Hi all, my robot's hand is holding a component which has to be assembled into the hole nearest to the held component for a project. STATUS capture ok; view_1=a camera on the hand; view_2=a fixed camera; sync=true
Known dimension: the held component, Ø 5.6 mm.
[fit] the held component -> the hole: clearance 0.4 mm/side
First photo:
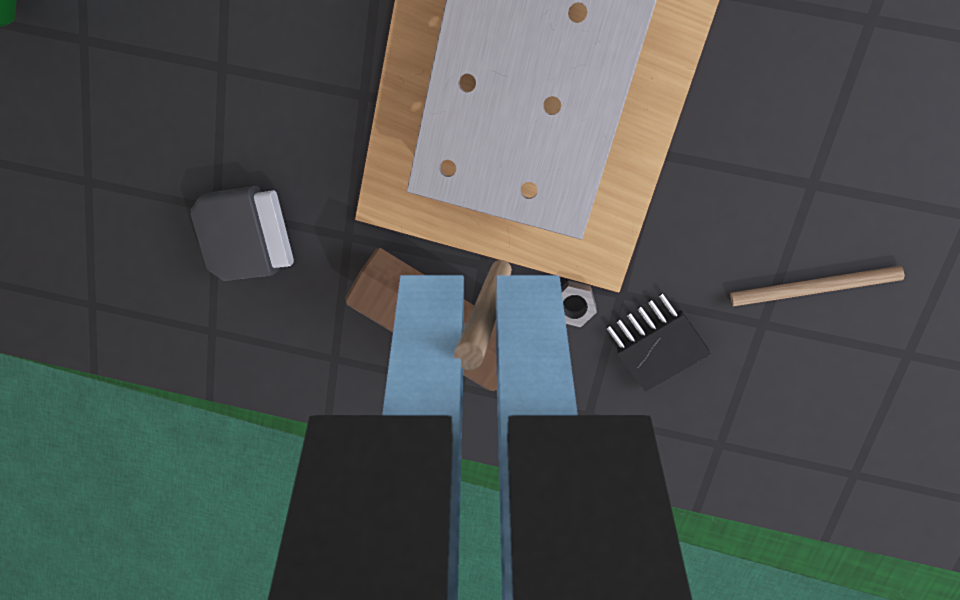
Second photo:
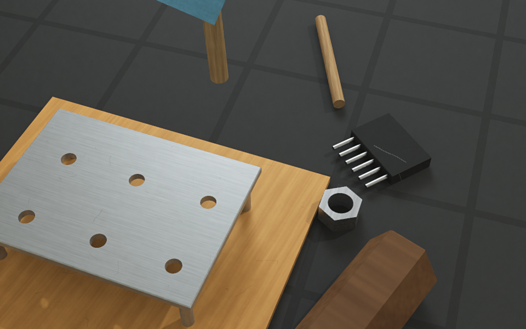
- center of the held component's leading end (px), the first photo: (501, 269)
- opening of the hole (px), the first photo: (528, 190)
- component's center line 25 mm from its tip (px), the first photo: (490, 296)
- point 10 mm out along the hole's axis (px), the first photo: (527, 196)
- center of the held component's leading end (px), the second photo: (219, 77)
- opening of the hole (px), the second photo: (208, 202)
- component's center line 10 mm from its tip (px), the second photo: (216, 52)
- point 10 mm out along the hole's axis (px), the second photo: (206, 186)
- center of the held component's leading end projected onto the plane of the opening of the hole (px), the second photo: (229, 210)
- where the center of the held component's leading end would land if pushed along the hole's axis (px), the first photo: (520, 213)

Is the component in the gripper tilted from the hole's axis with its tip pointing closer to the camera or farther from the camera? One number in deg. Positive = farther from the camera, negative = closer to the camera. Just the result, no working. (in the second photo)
-1

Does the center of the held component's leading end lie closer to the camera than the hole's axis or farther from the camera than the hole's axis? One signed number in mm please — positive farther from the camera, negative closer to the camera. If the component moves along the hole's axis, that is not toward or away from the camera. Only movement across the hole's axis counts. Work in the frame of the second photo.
-4.9

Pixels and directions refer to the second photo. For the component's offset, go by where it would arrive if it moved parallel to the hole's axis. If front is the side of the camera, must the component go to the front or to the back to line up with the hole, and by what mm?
To the back, 4.9 mm.

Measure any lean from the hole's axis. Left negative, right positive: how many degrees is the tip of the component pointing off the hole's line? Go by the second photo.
2°

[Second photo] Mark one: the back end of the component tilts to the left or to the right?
left

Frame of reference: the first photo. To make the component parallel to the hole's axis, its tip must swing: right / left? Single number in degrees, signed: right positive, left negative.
0

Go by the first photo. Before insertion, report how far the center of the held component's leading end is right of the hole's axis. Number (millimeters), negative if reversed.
-3.0

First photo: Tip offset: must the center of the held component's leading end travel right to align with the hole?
yes
